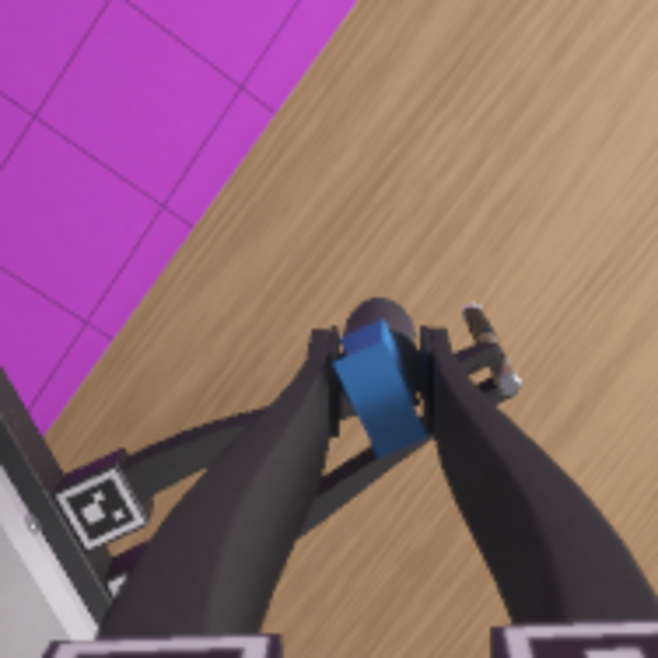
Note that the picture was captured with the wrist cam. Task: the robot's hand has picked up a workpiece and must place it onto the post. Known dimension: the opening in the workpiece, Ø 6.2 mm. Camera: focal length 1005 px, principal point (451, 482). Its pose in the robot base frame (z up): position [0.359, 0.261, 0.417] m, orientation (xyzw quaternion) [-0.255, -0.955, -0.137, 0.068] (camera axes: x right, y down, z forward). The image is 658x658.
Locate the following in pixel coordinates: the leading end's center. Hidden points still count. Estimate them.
(379, 330)

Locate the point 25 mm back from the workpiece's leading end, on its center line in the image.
(380, 350)

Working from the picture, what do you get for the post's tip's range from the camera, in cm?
24.5 cm

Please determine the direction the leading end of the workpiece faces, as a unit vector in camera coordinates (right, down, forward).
[-0.07, -0.29, 0.95]

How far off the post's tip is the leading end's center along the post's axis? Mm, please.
Hard to tell when looking along the axis: probably 5 to 31 mm. A look from the side would help.

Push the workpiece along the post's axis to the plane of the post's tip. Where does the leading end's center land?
(381, 311)

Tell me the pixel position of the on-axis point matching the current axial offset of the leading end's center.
(523, 412)

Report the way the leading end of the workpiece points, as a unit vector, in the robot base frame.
[-0.14, 0.00, -0.99]

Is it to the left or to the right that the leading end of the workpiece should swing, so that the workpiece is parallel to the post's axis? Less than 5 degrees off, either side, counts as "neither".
neither

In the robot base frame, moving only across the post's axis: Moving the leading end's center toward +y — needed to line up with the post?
Yes

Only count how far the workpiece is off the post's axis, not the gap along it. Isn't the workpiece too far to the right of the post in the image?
No

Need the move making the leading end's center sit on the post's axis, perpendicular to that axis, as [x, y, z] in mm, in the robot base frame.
[-18.3, 30.4, 3.1]

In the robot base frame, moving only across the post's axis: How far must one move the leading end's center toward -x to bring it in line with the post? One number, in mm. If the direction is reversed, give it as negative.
+18.3

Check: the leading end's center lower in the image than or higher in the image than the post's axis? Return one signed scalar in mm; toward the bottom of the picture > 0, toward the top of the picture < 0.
-18.2

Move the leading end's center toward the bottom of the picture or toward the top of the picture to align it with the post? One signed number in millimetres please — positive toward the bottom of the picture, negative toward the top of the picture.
+18.2

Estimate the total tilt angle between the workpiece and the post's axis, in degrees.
1
